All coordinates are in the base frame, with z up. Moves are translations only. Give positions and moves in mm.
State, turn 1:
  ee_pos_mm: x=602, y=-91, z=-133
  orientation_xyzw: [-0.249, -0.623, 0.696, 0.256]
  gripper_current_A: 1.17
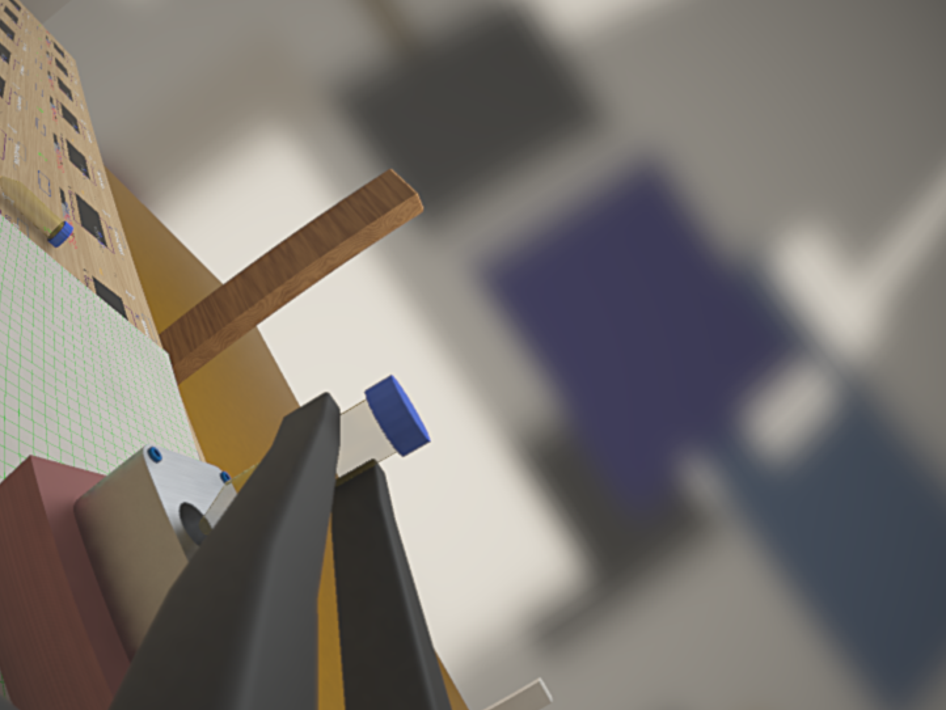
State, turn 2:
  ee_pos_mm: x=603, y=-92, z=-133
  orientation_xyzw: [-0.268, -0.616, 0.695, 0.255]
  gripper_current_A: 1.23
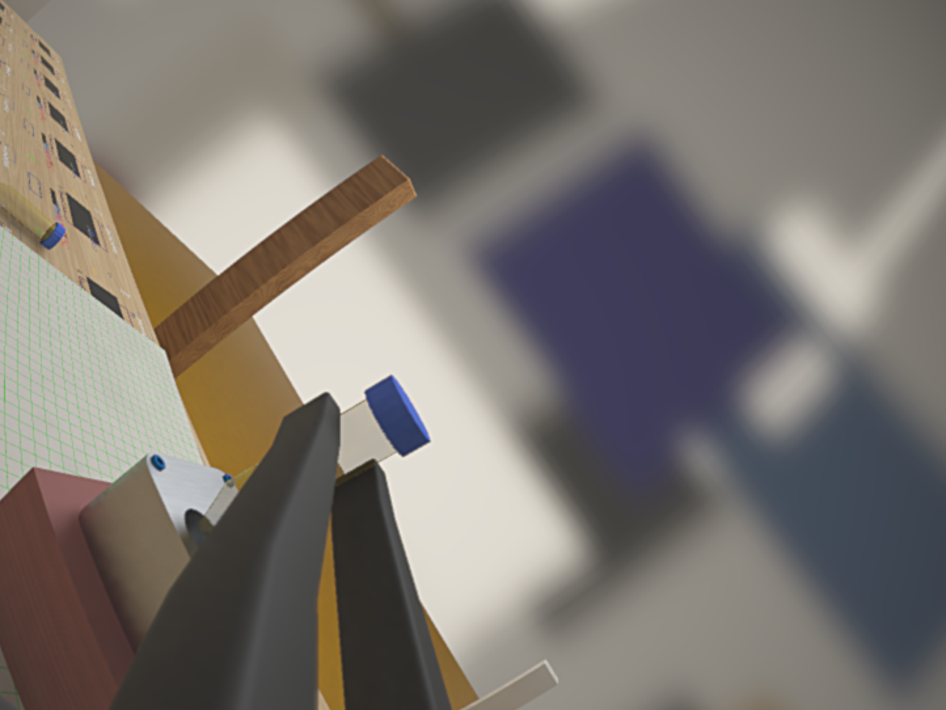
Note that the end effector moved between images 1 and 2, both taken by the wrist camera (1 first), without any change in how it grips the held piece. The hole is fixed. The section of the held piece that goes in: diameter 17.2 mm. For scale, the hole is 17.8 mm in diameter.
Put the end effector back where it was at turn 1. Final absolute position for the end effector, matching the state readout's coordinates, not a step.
x=602, y=-91, z=-133
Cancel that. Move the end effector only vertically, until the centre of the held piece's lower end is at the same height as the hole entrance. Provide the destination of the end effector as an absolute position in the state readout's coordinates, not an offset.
x=603, y=-92, z=-133
